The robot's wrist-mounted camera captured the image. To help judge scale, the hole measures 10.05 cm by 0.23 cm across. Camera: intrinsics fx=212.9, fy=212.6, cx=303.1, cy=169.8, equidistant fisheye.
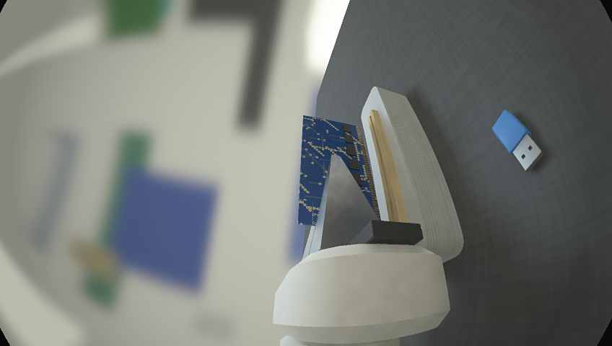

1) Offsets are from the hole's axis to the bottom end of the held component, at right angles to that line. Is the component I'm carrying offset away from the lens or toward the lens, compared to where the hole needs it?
It's offset away from the lens.
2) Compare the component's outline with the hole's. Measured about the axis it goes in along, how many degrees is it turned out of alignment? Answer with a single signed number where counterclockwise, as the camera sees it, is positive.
+3 degrees
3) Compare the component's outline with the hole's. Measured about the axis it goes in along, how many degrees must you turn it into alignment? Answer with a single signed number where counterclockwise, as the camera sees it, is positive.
-3 degrees
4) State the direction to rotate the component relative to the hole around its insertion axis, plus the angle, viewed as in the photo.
clockwise, 3°
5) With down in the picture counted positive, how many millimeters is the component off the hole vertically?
7.2 mm
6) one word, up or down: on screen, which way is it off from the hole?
down
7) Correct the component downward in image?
No
